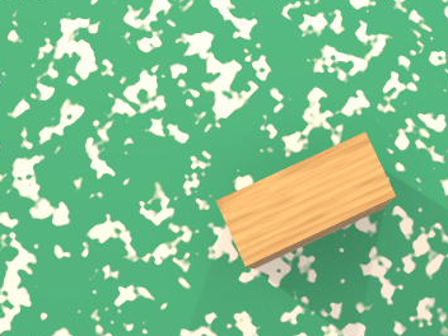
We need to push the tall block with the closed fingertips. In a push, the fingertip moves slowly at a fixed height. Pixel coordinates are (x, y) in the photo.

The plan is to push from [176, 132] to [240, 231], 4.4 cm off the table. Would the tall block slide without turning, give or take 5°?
No
